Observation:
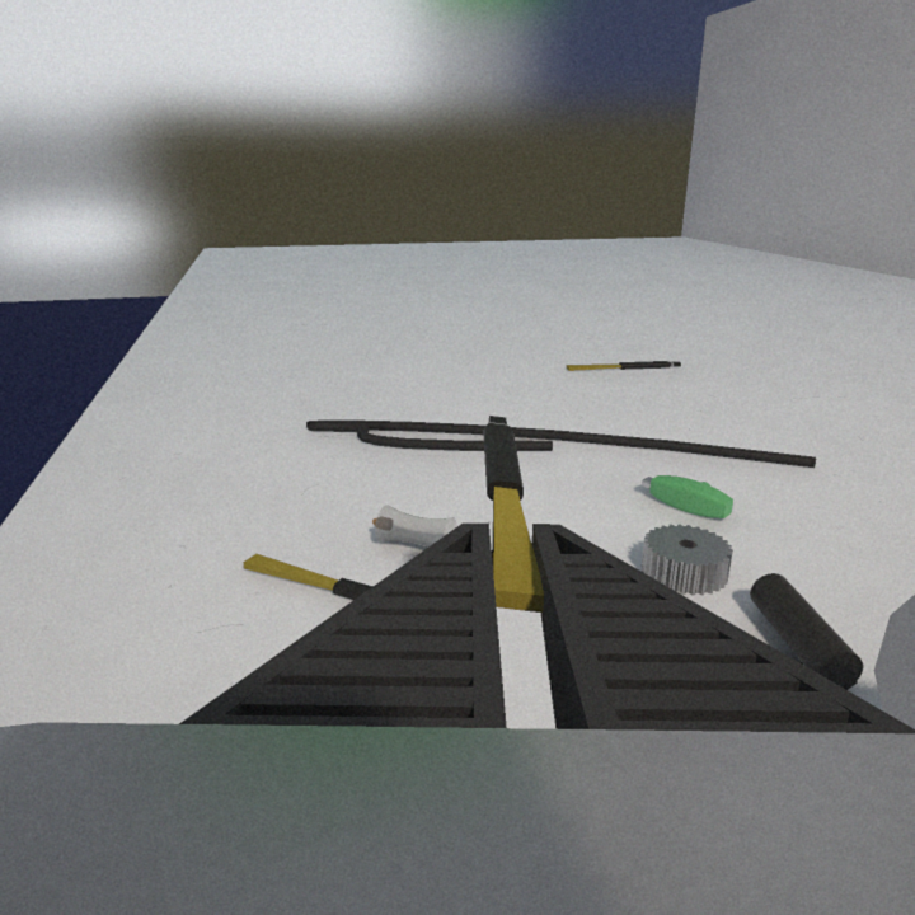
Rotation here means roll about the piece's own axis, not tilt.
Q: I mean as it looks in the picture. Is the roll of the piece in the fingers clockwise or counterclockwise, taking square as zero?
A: Clockwise

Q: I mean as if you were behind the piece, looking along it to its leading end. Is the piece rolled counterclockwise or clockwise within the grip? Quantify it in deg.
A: Clockwise, 7°

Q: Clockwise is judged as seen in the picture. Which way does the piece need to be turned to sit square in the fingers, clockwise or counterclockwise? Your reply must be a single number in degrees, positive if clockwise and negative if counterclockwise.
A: -7
